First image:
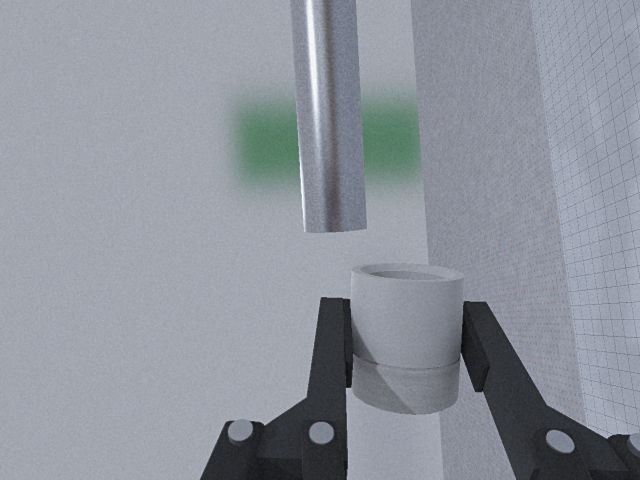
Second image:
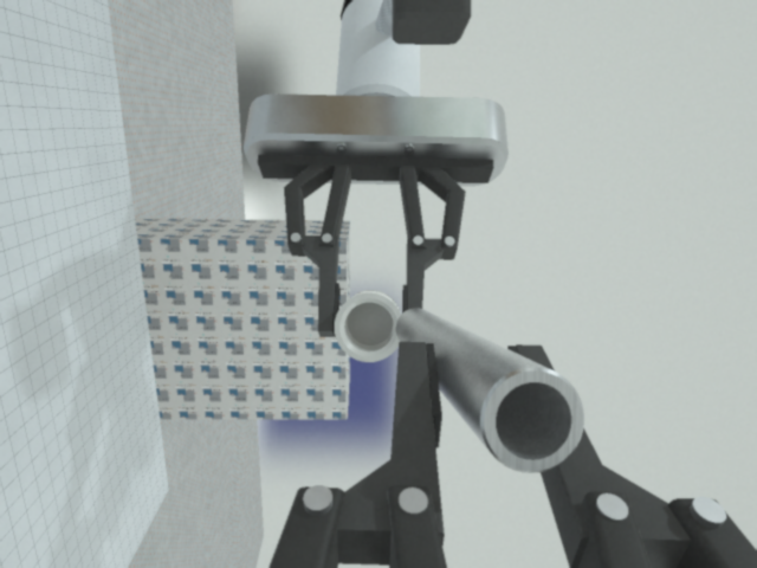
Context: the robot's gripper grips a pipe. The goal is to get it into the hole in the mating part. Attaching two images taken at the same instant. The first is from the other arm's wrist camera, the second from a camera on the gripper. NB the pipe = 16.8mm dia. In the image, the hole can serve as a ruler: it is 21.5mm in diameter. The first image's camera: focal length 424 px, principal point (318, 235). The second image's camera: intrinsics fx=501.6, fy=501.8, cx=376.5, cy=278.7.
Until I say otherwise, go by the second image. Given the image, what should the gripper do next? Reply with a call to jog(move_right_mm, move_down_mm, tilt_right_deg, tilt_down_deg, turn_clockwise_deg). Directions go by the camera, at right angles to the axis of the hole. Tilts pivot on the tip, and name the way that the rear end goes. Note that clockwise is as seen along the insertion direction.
jog(-19.6, 0.8, -5, 0, 0)
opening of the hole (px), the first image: (406, 271)
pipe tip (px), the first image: (335, 229)
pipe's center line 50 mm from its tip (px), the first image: (324, 35)
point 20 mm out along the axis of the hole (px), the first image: (409, 196)
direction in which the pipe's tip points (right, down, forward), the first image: [0.06, 0.99, 0.09]
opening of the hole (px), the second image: (369, 327)
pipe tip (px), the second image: (416, 328)
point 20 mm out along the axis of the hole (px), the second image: (367, 333)
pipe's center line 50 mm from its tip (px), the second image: (439, 347)
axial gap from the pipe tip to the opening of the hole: 10.9 mm
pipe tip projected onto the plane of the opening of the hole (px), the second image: (414, 325)
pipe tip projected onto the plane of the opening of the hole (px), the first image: (334, 270)
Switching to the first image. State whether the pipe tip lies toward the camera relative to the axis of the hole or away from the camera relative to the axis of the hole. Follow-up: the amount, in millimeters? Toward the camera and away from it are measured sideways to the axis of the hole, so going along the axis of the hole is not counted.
toward, 3.2 mm
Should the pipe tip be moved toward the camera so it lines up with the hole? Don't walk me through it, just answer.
no
